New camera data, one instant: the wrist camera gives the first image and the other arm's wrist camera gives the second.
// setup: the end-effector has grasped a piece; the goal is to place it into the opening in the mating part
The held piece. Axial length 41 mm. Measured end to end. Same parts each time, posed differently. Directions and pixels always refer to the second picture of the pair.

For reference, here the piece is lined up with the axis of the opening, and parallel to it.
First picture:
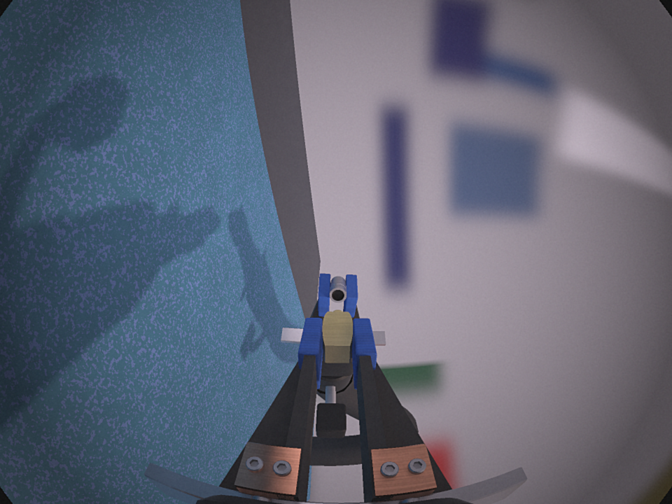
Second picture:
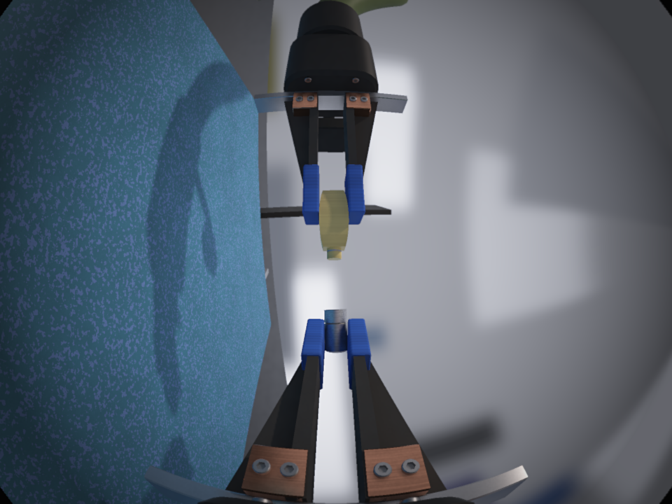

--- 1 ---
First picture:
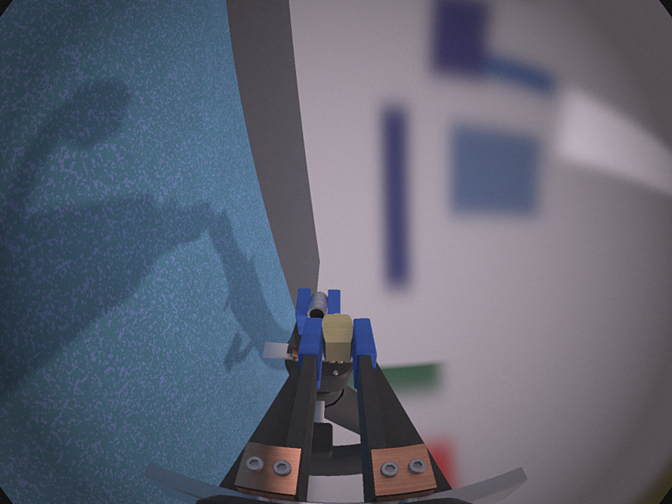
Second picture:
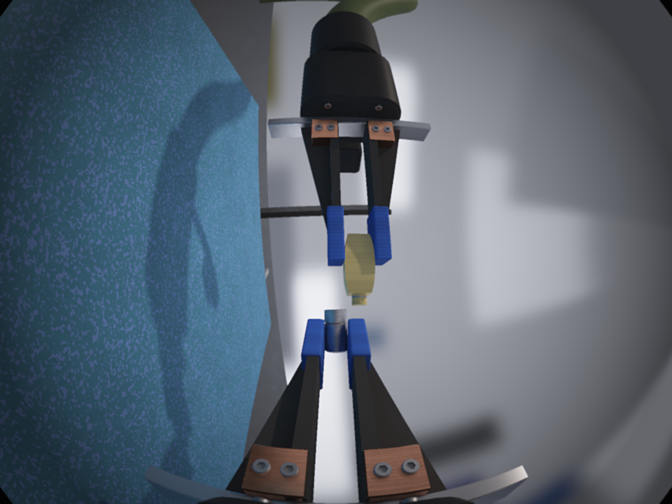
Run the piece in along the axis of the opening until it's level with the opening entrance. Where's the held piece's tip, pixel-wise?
[359, 308]
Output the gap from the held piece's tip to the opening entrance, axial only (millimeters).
2.0 mm

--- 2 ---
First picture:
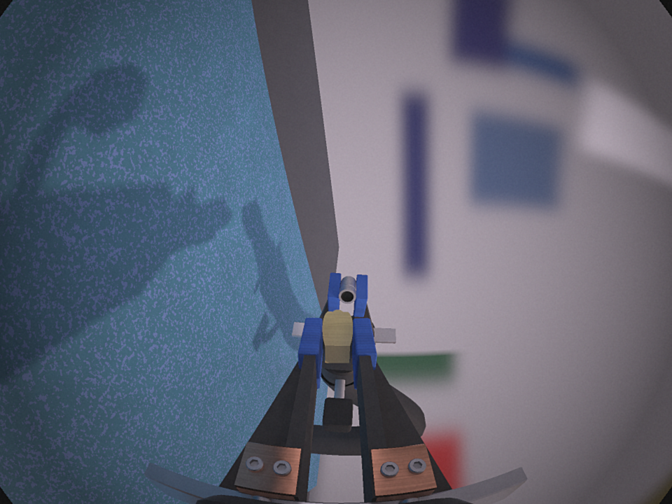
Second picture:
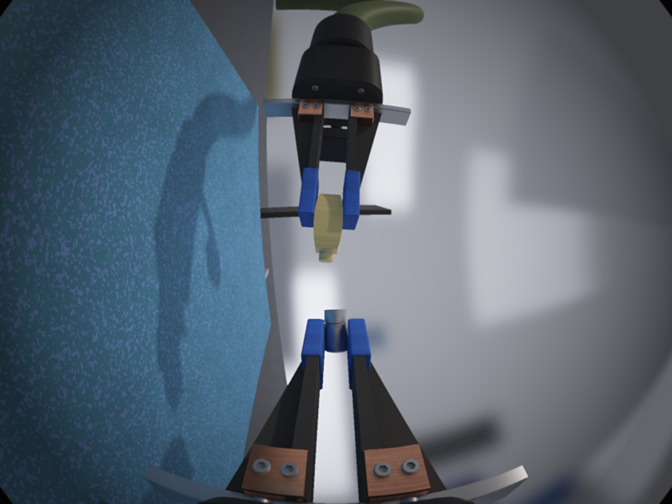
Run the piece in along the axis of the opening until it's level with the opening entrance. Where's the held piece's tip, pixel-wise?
[326, 309]
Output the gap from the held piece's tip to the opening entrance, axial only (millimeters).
28.1 mm

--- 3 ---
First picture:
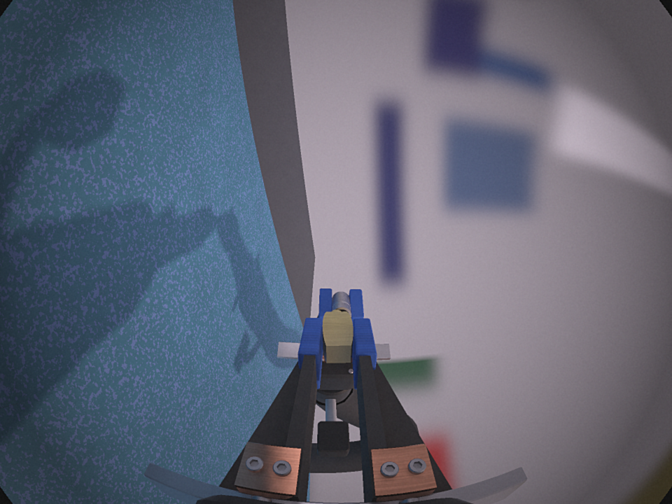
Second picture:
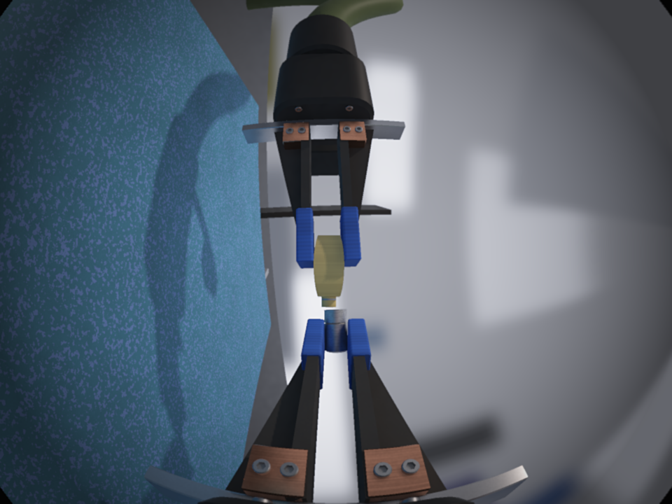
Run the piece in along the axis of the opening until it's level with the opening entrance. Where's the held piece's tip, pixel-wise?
[328, 309]
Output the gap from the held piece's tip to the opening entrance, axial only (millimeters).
1.2 mm

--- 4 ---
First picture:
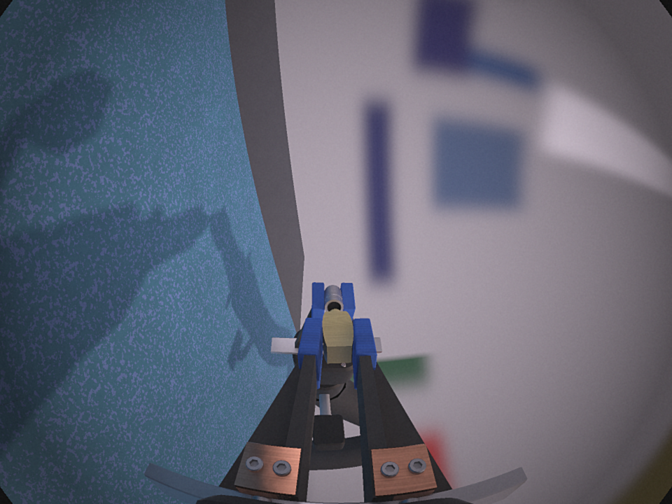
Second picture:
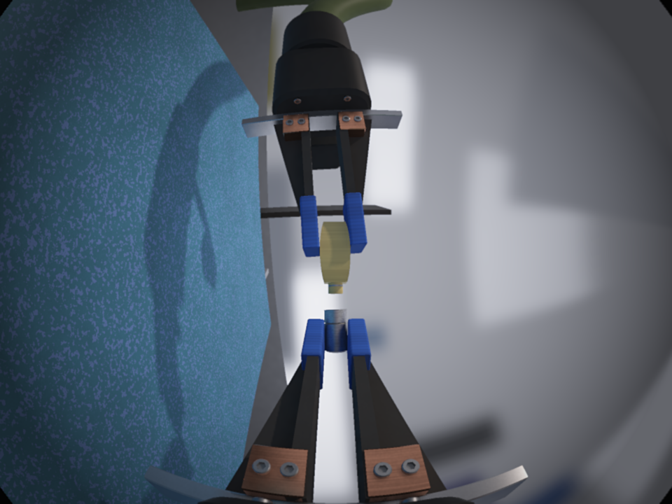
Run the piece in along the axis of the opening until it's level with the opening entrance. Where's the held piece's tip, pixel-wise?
[335, 309]
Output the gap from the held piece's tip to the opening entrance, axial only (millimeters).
8.9 mm

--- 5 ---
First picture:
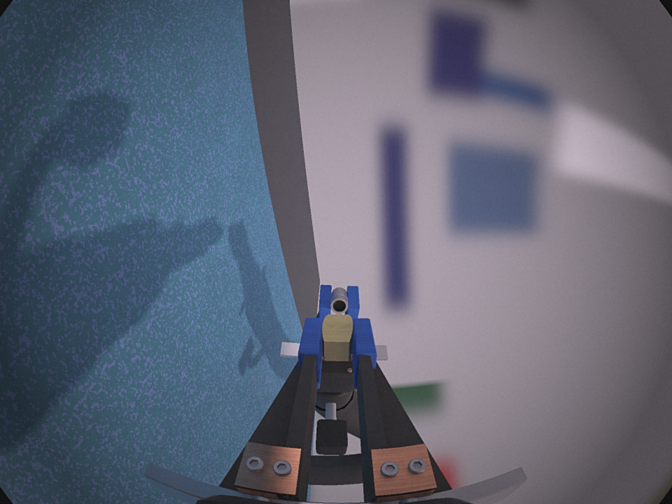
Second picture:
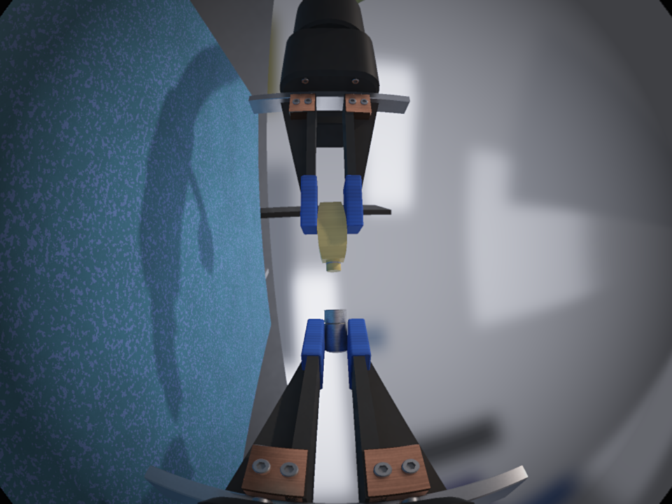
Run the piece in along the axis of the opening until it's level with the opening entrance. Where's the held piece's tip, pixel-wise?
[334, 309]
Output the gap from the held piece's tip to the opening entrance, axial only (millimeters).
21.9 mm
